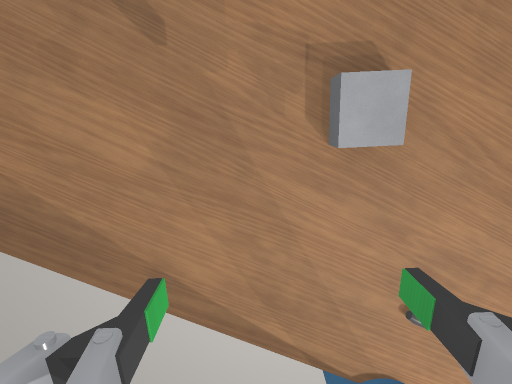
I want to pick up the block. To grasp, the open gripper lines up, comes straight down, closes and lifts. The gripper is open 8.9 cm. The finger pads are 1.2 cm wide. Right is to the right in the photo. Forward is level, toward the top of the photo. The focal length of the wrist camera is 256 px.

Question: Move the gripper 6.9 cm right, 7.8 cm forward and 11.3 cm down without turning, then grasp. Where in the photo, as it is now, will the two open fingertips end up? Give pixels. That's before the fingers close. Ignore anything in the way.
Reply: (302, 97) and (424, 93)

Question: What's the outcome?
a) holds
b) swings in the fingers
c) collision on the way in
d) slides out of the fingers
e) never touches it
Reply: a
